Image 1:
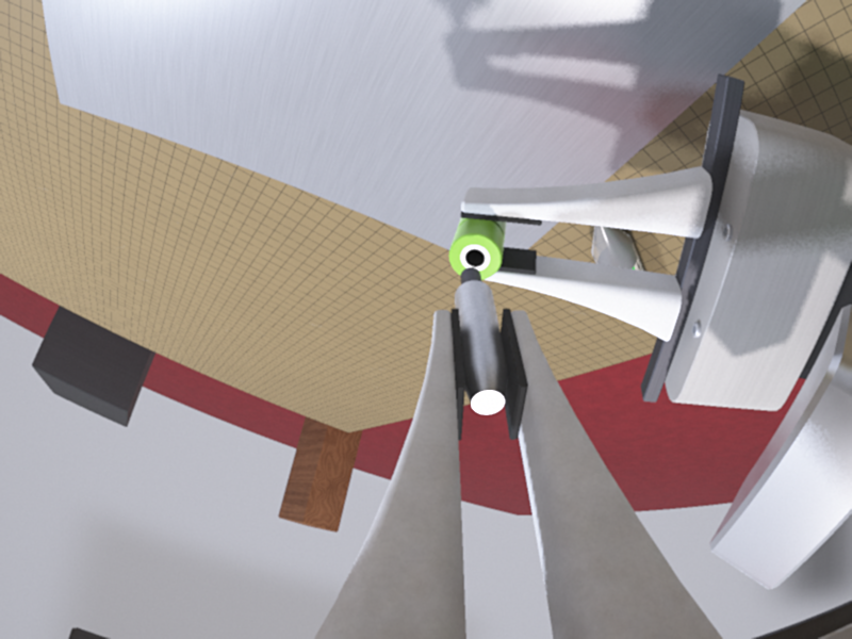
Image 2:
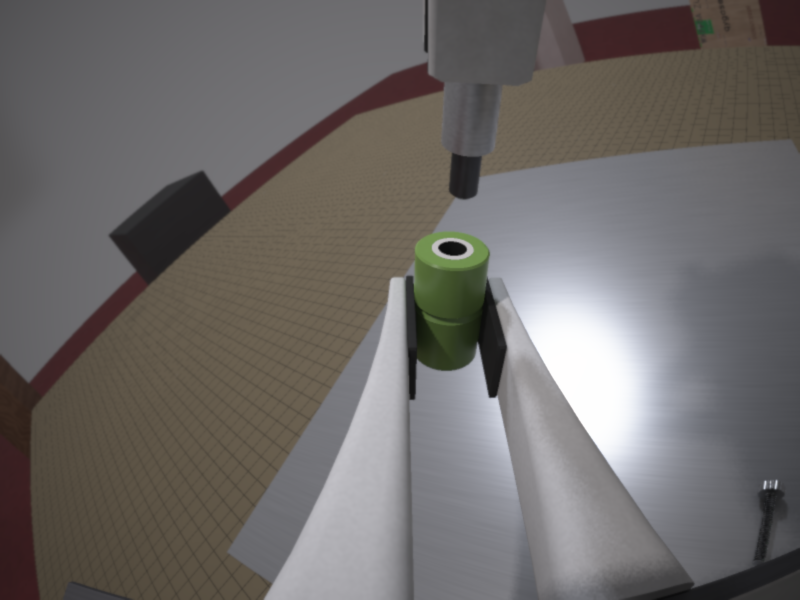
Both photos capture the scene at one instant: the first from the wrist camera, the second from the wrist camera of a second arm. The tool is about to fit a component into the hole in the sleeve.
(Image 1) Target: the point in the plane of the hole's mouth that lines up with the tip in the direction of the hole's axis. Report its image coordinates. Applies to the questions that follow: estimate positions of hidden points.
(475, 254)
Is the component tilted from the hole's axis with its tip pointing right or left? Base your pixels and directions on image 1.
left
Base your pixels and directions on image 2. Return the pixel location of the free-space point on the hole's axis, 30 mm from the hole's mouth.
(461, 101)
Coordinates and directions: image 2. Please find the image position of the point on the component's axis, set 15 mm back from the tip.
(470, 123)
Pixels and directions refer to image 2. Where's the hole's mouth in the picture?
(452, 248)
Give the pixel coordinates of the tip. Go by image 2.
(462, 193)
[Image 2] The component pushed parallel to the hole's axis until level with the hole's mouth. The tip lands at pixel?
(458, 248)
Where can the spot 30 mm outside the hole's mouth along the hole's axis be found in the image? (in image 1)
(460, 316)
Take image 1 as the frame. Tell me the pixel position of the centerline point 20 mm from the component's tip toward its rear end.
(476, 318)
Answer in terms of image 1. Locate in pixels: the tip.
(470, 274)
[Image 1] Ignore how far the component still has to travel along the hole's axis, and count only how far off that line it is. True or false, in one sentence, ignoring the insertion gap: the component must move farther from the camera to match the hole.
True, it must move farther from the camera.
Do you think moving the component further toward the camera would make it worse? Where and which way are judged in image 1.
Yes
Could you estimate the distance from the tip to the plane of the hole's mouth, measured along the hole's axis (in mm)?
12.1
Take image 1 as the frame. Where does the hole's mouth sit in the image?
(475, 258)
